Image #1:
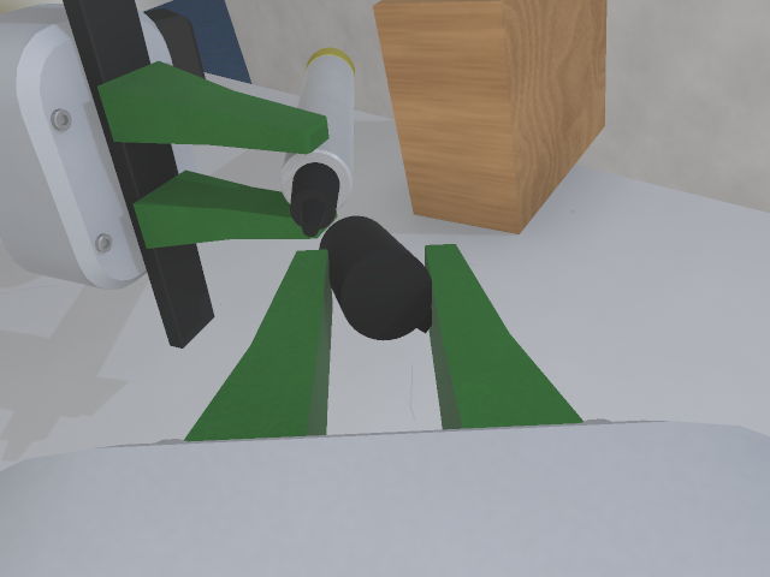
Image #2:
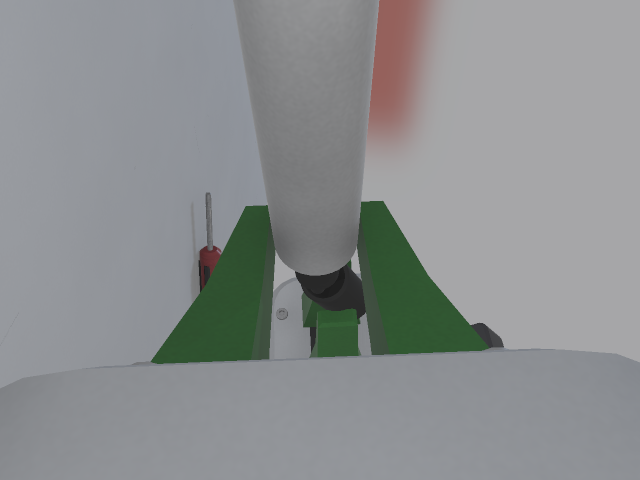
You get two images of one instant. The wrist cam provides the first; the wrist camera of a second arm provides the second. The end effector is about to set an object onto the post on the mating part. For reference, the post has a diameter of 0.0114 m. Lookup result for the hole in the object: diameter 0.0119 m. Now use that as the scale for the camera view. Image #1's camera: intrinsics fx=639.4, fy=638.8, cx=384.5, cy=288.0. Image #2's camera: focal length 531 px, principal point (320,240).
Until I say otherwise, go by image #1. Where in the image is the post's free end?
(310,230)
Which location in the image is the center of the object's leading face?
(355,252)
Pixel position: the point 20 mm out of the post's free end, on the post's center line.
(303,281)
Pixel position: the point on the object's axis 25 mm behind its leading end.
(381,288)
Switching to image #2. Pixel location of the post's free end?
(317,287)
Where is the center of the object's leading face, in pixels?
(324,277)
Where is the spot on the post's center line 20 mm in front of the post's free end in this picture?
(319,319)
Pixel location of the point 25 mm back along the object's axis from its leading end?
(346,296)
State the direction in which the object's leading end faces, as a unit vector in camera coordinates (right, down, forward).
[-0.29, -0.31, -0.90]
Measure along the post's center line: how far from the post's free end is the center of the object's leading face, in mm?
13.6 mm
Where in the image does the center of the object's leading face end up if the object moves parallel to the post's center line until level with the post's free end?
(323,253)
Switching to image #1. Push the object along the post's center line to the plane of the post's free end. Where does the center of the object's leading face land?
(355,219)
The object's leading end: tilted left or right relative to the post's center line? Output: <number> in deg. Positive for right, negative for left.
-8.4
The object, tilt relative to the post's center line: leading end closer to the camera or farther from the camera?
Farther
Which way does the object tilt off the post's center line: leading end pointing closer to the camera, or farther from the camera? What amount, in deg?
Farther, 18.3 degrees
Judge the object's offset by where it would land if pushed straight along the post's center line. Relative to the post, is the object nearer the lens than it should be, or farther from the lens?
Nearer
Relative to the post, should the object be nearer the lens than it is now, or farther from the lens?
Farther
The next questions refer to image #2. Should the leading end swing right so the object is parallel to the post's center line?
Yes
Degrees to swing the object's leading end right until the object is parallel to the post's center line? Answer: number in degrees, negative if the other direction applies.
16.3
